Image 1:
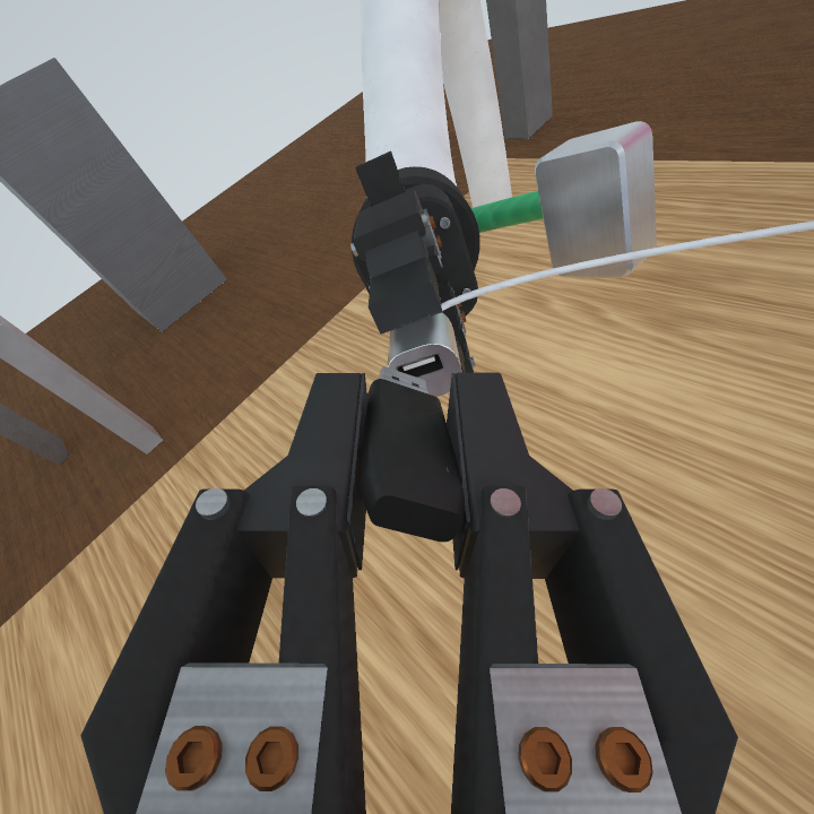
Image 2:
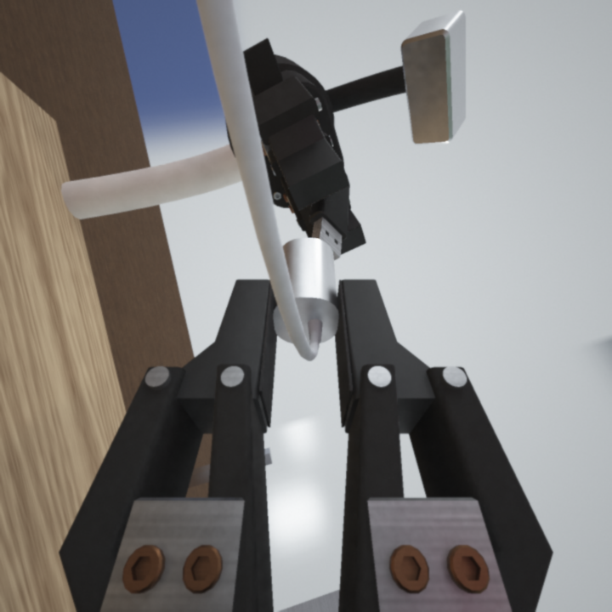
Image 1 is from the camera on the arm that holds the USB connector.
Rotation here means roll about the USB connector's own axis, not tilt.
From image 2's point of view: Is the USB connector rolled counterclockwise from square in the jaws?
yes

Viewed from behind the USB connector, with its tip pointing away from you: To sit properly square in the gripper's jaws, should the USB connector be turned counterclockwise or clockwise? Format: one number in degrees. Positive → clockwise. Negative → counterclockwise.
-21

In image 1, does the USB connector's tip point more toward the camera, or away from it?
away

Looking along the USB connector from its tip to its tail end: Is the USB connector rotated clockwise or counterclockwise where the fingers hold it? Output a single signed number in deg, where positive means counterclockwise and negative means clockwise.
21
